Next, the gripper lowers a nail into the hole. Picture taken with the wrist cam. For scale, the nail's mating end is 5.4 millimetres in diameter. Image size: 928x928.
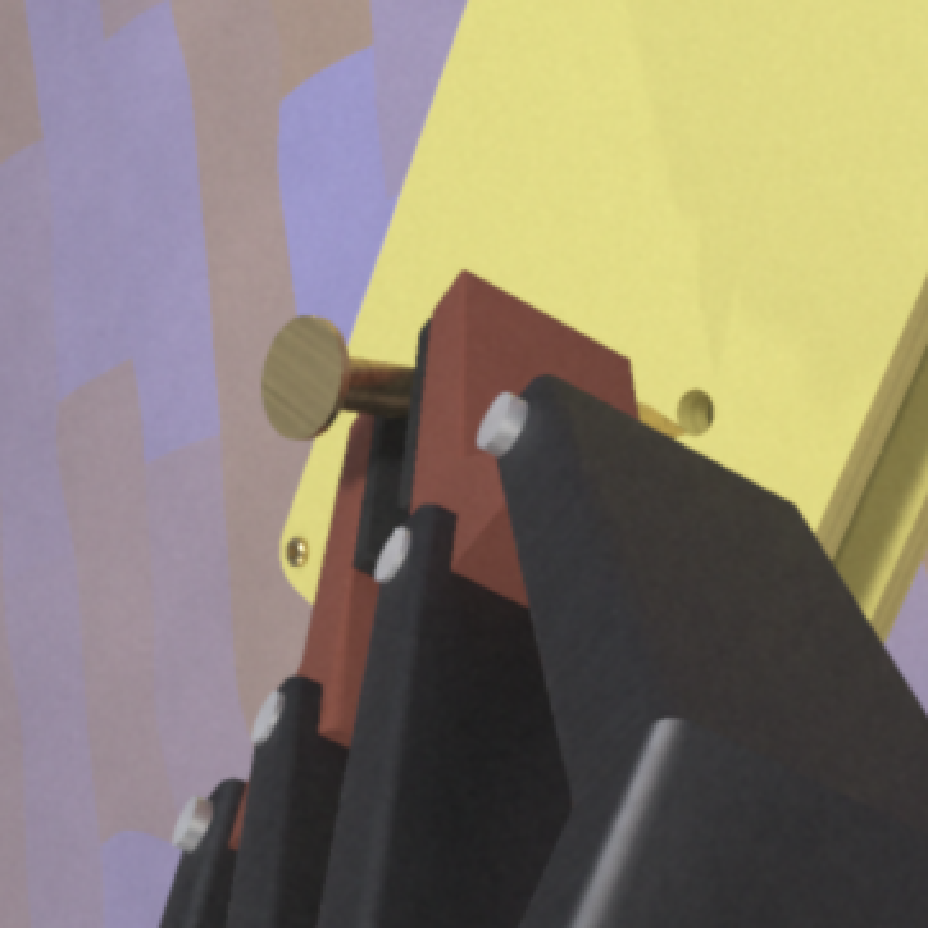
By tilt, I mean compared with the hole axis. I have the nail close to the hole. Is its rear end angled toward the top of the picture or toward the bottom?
Top
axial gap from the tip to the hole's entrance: 7 mm
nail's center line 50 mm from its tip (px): [368, 386]
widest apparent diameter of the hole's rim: 48 px
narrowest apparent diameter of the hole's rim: 37 px

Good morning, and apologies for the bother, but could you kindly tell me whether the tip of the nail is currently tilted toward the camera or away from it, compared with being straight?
Away

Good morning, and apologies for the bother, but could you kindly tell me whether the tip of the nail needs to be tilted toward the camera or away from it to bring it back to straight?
Toward
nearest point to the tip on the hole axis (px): [660, 410]
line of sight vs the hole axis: 39°
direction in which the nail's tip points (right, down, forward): [0.70, 0.15, 0.70]
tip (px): [683, 432]
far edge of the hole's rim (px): [676, 411]
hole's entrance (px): [695, 412]
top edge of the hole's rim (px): [696, 388]

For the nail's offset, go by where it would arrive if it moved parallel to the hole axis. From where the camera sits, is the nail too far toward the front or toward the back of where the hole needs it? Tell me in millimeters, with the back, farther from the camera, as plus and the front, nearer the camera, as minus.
-4 mm

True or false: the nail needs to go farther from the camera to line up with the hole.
True
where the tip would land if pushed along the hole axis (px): [717, 434]
